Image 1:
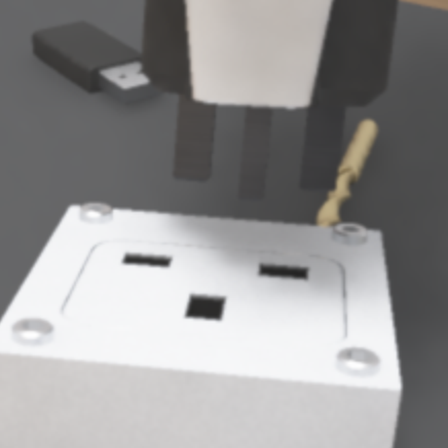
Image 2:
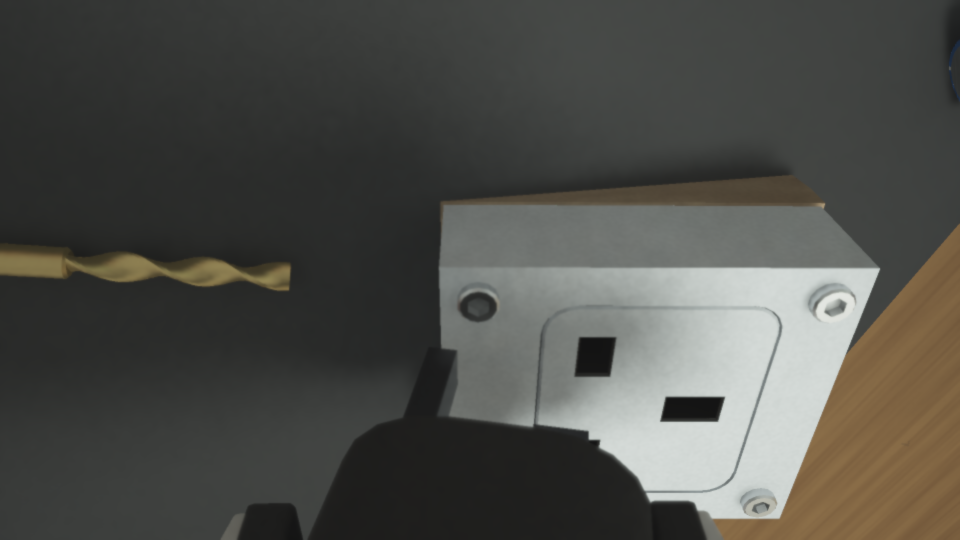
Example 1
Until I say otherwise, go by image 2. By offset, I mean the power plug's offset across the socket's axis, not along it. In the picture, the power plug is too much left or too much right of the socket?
Too much left
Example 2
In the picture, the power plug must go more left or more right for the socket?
More right
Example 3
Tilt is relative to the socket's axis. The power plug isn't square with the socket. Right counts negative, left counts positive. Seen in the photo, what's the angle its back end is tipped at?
10°
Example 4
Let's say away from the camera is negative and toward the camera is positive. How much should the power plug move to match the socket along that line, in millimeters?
-9.6 mm
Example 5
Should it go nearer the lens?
No
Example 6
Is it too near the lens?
Yes
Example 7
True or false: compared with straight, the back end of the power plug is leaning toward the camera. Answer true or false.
true
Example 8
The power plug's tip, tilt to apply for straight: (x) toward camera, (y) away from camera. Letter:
x
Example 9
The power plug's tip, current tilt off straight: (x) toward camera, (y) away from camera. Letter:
y
